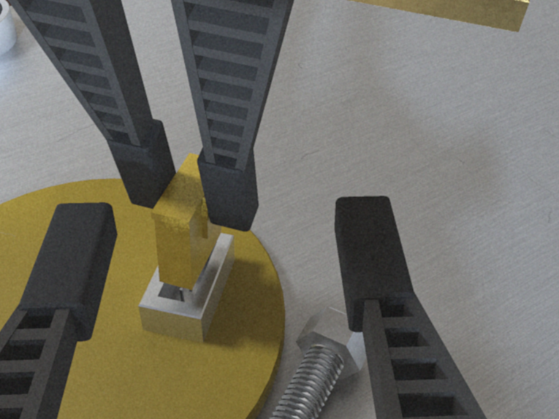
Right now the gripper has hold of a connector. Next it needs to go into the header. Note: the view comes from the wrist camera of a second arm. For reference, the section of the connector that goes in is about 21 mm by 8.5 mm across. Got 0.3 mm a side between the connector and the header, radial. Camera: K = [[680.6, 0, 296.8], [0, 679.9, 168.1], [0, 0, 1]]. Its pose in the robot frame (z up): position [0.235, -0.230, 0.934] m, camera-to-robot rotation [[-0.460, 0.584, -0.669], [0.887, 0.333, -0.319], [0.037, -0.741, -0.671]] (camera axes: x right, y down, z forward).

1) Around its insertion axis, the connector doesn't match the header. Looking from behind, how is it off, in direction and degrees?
Clockwise by 3°

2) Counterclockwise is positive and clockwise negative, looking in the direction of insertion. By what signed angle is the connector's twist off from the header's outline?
-3°

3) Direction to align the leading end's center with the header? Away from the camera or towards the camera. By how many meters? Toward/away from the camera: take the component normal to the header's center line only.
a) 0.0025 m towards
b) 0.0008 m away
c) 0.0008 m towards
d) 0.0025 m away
d

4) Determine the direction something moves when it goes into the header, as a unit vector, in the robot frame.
[0.00, 0.00, -1.00]

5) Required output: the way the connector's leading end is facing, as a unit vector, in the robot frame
[0.05, -0.02, -1.00]

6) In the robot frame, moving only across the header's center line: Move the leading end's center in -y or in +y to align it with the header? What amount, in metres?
0.0025 m -y

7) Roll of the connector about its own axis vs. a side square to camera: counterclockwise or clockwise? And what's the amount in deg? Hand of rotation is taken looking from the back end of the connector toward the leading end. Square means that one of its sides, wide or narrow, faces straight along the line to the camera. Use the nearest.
23 degrees clockwise

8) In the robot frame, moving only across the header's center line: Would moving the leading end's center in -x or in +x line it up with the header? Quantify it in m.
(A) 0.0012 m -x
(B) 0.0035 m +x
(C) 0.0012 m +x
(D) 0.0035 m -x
A

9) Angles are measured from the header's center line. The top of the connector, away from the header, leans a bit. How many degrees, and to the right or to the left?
3° to the right
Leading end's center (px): [191, 256]
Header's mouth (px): [188, 267]
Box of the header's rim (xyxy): [157, 235, 217, 303]
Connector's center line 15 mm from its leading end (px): [190, 214]
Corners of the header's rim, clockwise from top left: [185, 235], [217, 241], [191, 303], [157, 296]
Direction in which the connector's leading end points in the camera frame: [-0.07, 0.76, 0.64]
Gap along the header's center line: 0.0073 m
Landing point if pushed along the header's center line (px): [193, 274]
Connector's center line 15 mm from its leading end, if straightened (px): [187, 215]
